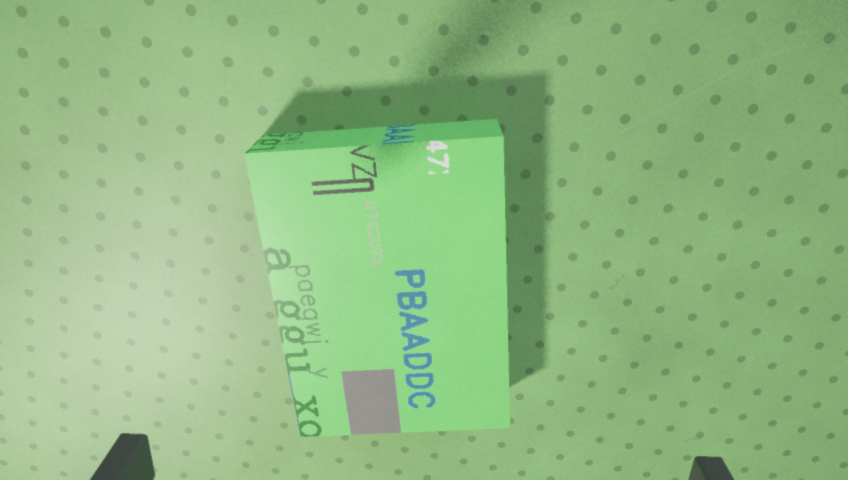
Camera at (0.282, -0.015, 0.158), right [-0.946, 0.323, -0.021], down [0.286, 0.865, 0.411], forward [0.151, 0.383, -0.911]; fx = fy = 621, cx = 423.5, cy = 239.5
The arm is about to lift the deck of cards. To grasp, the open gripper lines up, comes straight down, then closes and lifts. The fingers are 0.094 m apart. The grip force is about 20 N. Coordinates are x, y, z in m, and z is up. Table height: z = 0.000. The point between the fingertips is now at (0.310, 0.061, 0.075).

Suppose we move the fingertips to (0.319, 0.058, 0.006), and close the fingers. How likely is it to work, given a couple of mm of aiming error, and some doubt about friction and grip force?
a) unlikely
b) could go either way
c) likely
c

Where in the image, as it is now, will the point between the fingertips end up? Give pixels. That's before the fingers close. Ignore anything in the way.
(392, 282)
